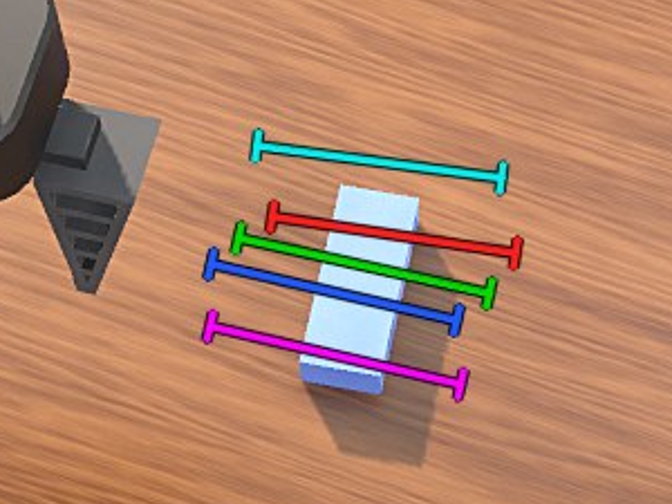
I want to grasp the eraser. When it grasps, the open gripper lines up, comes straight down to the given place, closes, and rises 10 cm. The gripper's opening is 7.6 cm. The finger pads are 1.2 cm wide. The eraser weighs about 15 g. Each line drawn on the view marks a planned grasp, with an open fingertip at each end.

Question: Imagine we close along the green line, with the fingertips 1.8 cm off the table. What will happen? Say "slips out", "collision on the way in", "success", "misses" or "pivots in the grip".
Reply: misses
